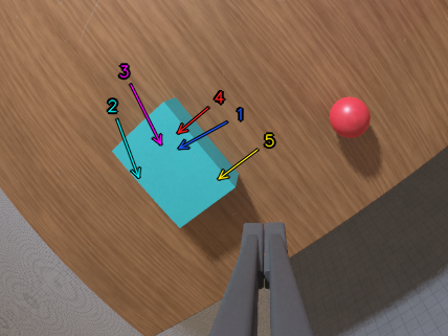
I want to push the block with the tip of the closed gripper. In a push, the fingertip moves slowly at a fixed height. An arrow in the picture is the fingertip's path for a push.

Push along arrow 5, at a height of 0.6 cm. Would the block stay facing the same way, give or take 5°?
No
